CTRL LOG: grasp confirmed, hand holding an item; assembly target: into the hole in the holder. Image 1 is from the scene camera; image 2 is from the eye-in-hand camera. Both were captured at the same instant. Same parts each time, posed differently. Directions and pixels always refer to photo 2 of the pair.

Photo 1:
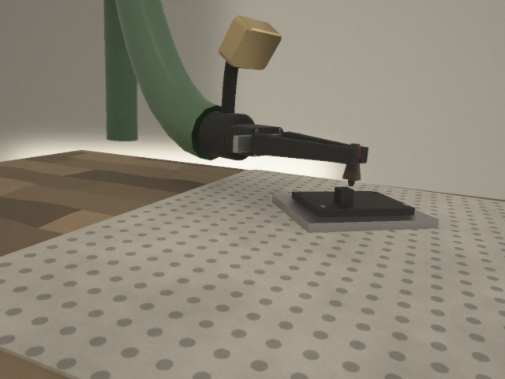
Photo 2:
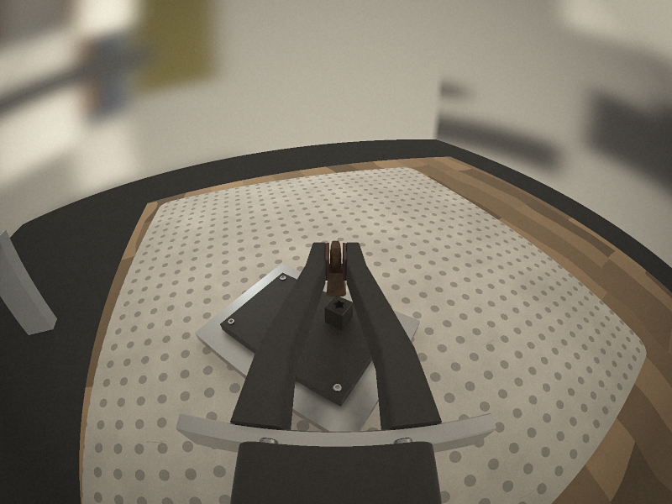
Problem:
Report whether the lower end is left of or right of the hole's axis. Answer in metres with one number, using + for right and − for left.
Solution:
-0.0015

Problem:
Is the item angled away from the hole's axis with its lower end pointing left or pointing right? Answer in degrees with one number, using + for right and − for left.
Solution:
1

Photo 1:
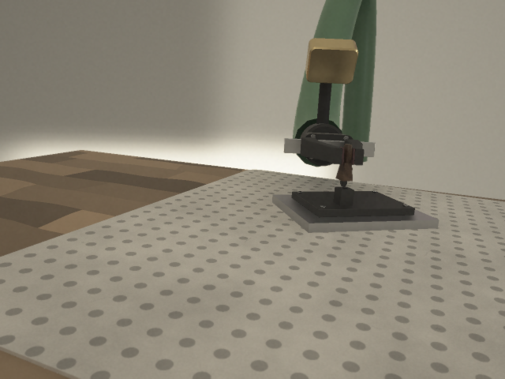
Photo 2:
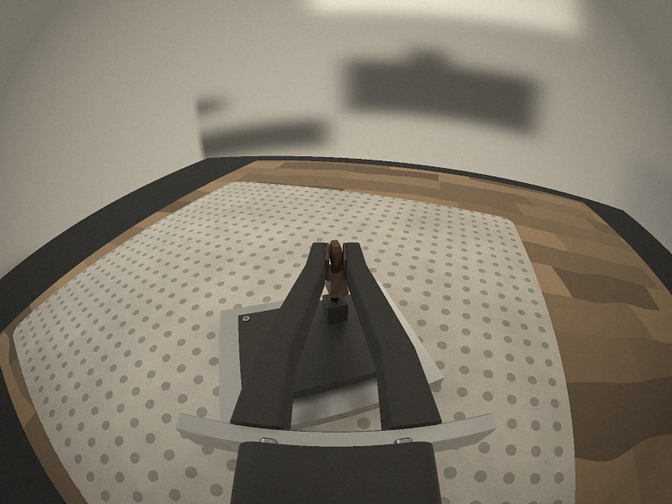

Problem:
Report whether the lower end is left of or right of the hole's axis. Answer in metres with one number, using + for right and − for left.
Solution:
0.0013

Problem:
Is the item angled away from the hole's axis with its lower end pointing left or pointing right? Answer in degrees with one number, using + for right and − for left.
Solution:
1
